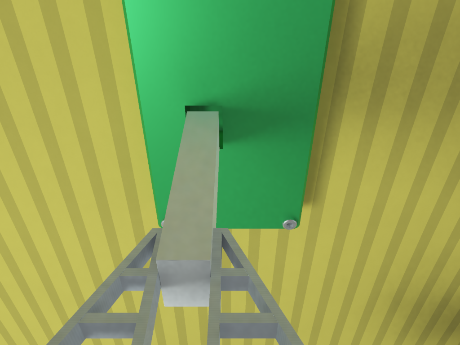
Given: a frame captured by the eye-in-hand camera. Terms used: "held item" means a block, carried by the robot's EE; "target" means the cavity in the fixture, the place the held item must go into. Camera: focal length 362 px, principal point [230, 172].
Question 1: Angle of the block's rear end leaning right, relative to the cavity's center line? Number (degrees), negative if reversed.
0
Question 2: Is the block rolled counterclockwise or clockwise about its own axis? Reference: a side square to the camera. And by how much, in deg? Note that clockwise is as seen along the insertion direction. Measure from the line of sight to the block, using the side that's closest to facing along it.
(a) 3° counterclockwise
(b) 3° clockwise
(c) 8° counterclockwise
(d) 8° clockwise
c
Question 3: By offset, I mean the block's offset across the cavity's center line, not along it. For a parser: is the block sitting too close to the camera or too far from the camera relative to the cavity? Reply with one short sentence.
It is too close to the camera.
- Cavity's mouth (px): [204, 128]
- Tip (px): [203, 131]
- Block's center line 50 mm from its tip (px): [193, 221]
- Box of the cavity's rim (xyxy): [184, 105, 222, 149]
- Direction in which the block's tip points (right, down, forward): [0.00, -0.59, 0.81]
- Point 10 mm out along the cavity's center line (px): [203, 141]
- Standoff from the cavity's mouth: 3.7 mm
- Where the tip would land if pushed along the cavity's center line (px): [204, 126]
